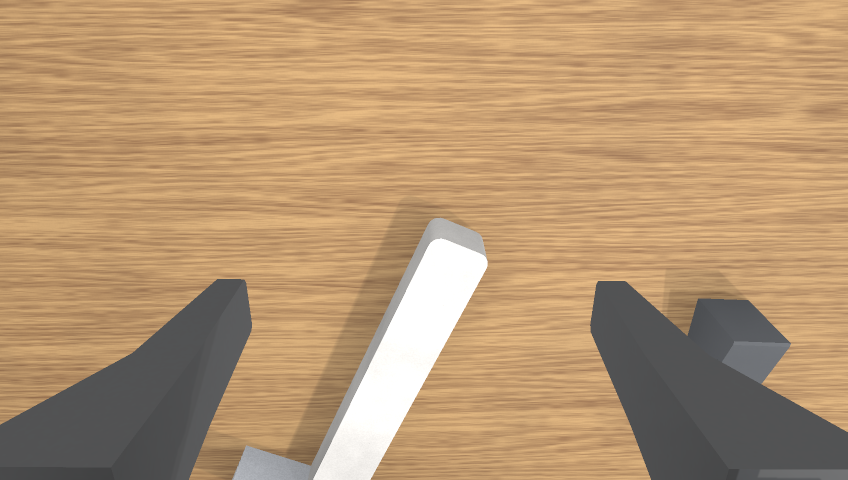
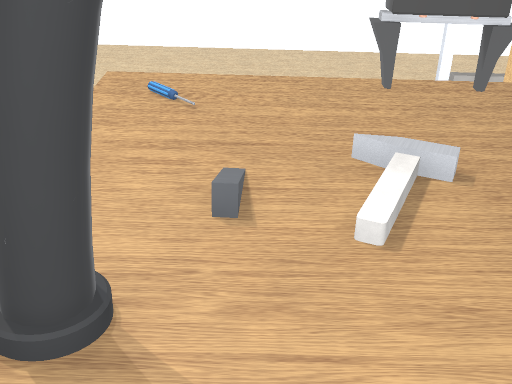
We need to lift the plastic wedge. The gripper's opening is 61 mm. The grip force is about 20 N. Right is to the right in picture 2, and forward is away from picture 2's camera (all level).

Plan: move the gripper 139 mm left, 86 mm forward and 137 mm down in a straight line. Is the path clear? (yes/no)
yes
